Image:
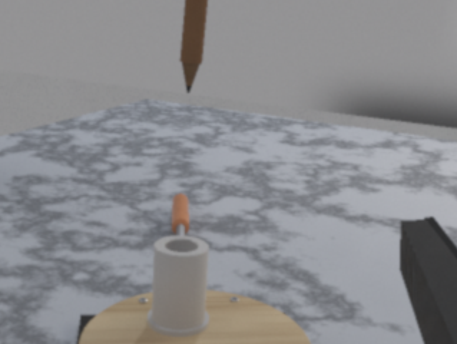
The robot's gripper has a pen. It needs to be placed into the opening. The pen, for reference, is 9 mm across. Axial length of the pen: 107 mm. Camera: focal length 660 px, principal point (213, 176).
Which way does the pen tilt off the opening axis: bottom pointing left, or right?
left
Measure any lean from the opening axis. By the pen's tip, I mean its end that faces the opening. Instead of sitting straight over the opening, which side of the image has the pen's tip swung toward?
Left
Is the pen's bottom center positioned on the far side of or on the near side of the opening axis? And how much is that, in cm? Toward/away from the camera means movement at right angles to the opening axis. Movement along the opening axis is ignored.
0.0 cm
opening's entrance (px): (181, 245)
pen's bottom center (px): (188, 93)
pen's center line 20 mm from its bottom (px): (192, 43)
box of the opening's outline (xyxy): [164, 239, 198, 251]
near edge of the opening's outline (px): (181, 251)
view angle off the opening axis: 68 degrees
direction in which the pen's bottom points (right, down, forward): [-0.10, 0.97, 0.23]
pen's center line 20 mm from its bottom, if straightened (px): (190, 43)
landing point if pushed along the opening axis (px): (181, 245)
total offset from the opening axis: 0.0 cm
